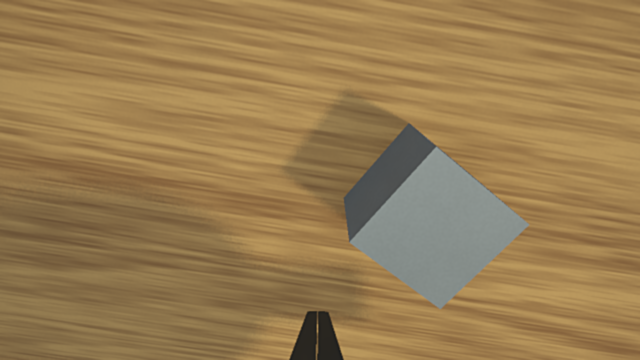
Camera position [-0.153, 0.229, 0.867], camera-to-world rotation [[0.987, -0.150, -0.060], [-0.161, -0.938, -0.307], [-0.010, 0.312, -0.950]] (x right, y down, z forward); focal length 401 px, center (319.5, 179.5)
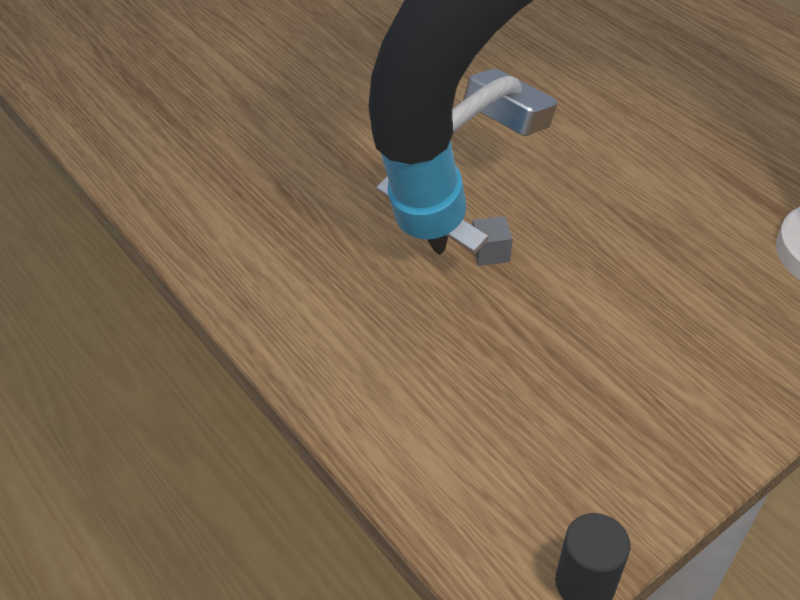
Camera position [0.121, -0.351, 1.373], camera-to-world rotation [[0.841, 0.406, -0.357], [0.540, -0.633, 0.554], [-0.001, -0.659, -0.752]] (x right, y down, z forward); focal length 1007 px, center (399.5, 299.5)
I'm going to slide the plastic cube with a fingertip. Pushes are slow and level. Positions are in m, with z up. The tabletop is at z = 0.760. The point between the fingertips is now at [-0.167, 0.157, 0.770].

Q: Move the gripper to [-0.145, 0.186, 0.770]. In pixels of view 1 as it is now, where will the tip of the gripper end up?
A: [381, 213]

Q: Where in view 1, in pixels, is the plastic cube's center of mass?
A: [423, 209]

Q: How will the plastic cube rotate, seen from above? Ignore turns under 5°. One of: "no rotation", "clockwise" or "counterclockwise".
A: clockwise

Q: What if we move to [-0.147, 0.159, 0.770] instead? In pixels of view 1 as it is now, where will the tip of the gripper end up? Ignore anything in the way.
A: [383, 301]

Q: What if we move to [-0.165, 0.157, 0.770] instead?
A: [322, 316]
